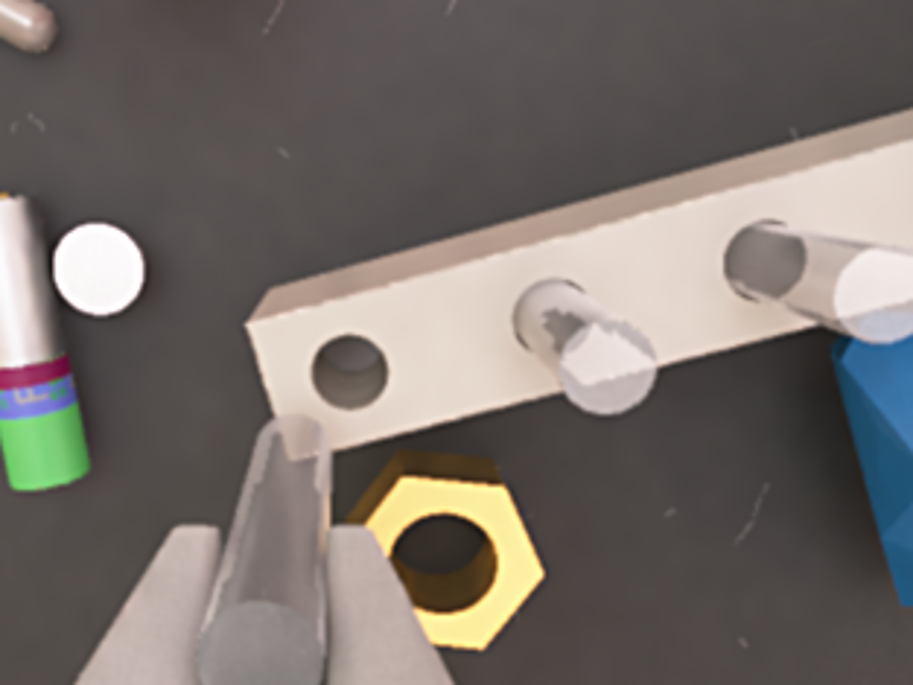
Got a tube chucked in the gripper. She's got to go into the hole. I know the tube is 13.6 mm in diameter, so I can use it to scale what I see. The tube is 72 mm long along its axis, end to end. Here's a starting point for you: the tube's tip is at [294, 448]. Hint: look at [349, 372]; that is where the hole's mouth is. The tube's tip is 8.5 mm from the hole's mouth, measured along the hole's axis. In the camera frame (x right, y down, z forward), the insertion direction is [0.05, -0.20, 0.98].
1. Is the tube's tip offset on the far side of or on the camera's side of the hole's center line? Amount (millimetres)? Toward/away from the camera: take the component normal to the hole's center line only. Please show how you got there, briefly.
Tip at [294, 448], hole at [349, 372]
Gap along the axis ≈ 8.5 mm
Pushed straight in, it lands at [297, 434]
Its miss has a component of 69.1 px away from the camera
Scale that way ≈ 5.12 px/mm
Offset = 69.1 / 5.12 = 13.5 mm
Answer: 13.5 mm to the far side
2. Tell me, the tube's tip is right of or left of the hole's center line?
left
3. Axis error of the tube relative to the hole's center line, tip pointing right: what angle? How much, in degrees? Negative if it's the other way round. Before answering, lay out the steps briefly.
Tip at [294, 448]
50 mm back along its center line: [274, 569]
If it were straight, that would be at [265, 569]
The difference has a component of 9.0 px right
At about 7.76 px/mm, that's 9.0 / 7.76 = 1.2 mm
Its rear end leans asin(1.2 / 50) = 1° that way, so its tip points left
Answer: -1
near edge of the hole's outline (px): [356, 334]
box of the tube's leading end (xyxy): [260, 415, 327, 479]
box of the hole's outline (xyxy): [310, 334, 388, 410]
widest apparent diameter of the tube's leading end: 67 px
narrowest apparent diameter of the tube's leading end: 64 px
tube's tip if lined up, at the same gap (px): [348, 383]
